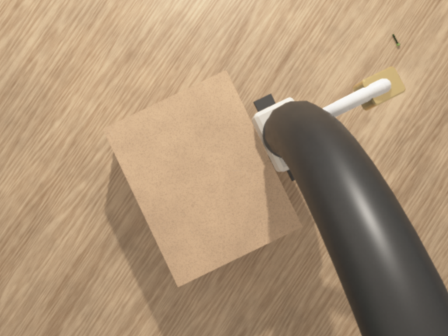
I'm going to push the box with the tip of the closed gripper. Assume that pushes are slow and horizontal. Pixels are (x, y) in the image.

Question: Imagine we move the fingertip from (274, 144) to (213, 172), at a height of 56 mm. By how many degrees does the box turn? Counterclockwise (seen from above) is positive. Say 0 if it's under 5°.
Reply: 0
